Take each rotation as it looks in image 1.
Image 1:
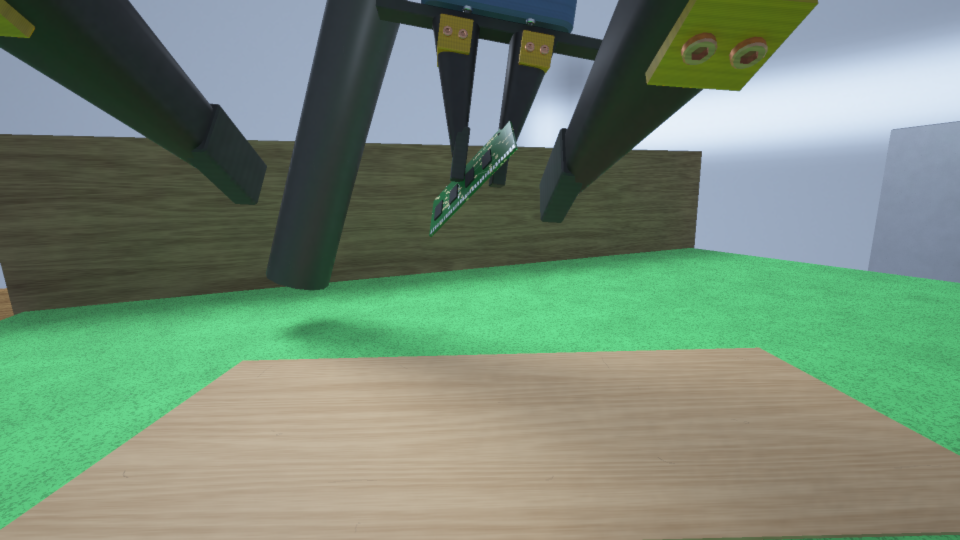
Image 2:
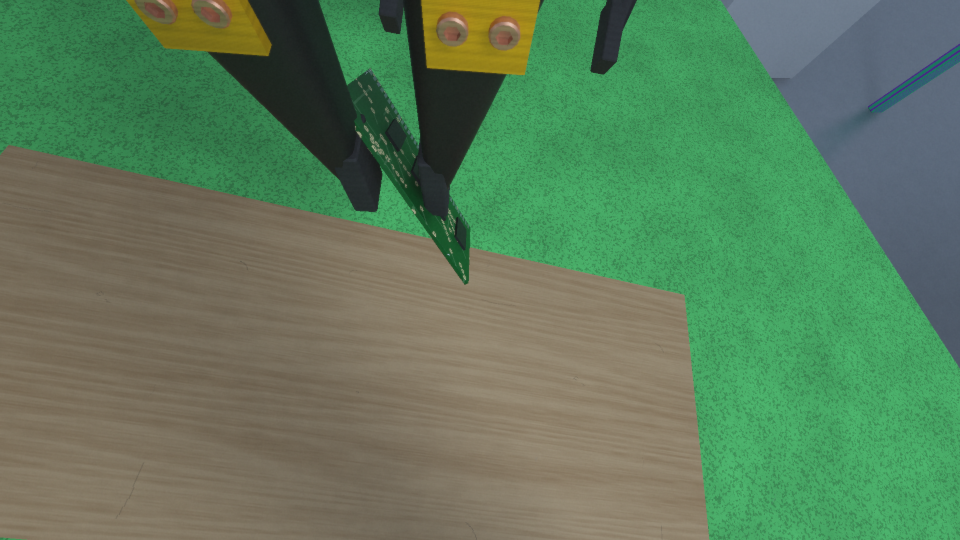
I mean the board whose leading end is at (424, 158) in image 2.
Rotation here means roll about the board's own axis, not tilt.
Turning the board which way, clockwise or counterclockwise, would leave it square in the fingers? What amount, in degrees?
32° counterclockwise
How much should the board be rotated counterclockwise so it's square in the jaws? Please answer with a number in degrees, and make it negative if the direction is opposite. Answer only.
+32
